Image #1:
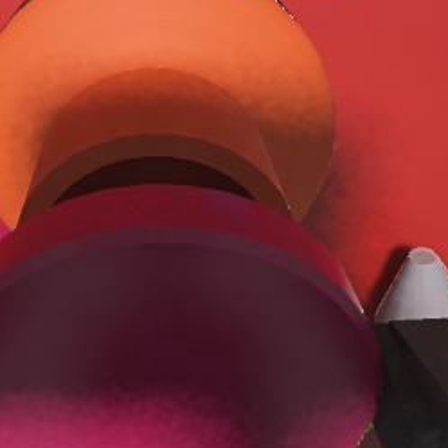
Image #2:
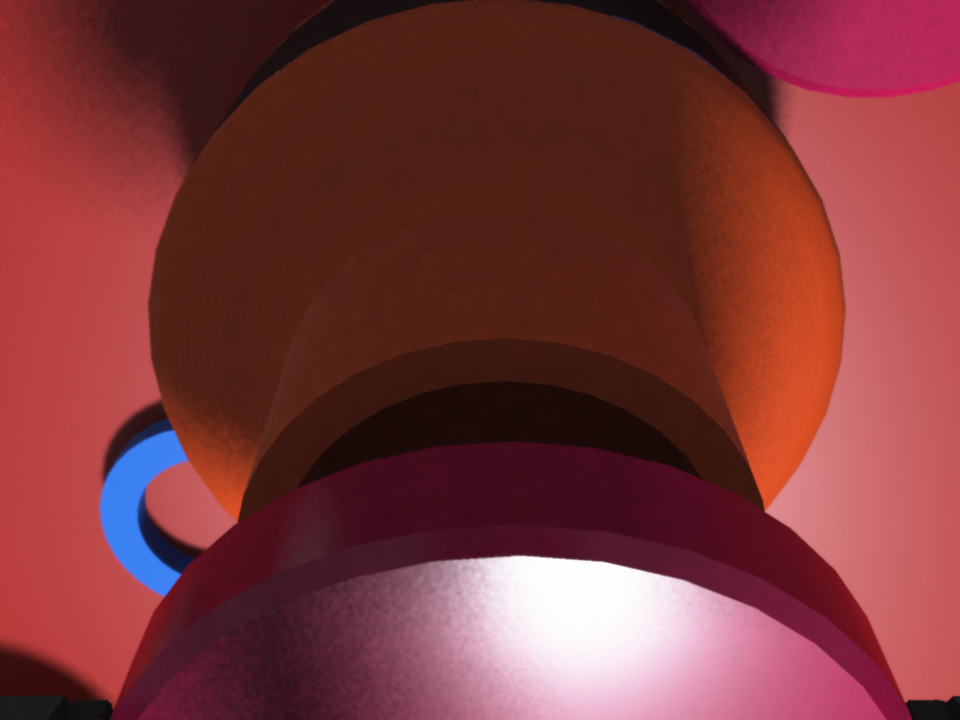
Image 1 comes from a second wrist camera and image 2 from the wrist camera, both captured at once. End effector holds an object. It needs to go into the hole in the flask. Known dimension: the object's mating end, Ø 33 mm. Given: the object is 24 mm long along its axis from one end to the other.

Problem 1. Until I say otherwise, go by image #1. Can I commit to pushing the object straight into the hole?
Yes. It's lined up and straight, so push it straight in.
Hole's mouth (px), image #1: (155, 258)
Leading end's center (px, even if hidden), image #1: (155, 266)
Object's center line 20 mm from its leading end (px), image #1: (158, 385)
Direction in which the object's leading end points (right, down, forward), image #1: [0.00, -0.48, 0.88]
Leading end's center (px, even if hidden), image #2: (502, 587)
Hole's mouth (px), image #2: (501, 573)
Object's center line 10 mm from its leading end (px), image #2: (505, 688)
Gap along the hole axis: 1.6 mm
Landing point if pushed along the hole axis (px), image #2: (502, 573)
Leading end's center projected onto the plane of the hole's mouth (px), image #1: (154, 259)

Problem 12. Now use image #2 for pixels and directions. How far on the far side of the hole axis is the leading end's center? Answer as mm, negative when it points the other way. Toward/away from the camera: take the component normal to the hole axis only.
0.0

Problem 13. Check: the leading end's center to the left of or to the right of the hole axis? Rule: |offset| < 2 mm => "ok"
ok
